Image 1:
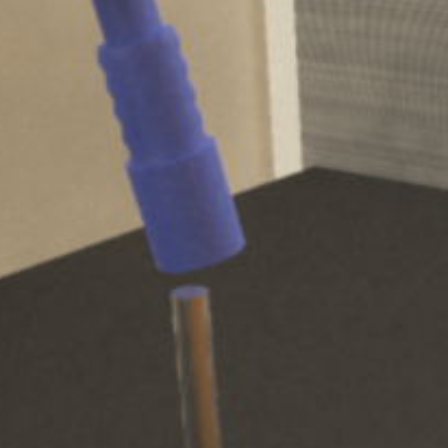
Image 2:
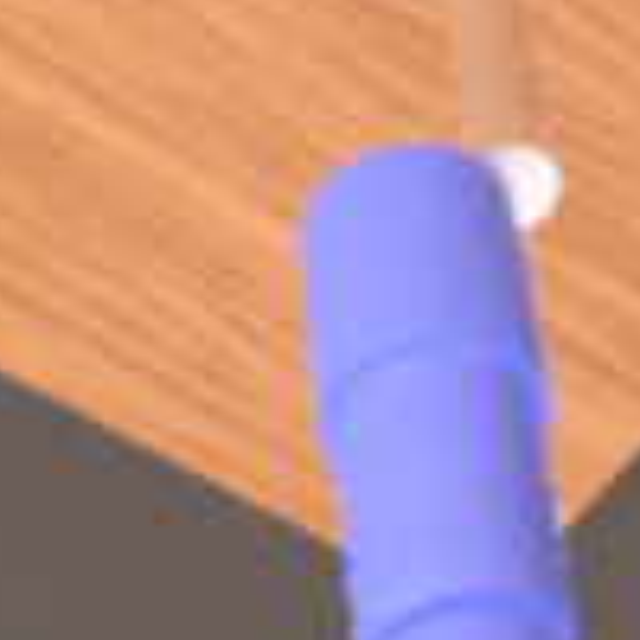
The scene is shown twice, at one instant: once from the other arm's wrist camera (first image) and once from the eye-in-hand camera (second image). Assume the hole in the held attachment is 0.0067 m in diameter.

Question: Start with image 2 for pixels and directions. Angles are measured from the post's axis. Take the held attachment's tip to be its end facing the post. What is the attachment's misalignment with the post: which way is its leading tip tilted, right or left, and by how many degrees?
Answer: Left, 2 degrees
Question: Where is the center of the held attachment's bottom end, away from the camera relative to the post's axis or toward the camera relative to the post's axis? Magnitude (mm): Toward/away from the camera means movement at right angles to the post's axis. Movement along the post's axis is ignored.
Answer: 0.0 mm
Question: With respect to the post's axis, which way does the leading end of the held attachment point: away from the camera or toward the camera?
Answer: Toward
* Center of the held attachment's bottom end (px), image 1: (201, 256)
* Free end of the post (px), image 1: (189, 292)
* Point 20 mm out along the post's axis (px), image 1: (179, 176)
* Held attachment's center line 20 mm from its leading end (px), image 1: (167, 144)
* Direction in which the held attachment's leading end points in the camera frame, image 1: [0.24, 0.87, 0.42]
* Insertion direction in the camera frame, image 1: [0.04, 0.90, 0.44]
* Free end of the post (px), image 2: (514, 188)
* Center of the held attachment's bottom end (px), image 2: (407, 230)
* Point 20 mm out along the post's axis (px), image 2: (536, 344)
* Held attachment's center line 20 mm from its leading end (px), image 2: (437, 438)
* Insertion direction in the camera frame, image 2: [0.00, -0.72, 0.69]
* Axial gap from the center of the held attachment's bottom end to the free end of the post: 3.7 mm
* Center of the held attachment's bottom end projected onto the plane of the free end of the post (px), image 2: (405, 203)
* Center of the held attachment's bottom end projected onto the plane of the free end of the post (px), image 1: (203, 276)
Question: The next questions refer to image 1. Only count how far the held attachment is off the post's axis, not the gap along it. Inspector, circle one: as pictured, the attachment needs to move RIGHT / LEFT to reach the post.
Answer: Left
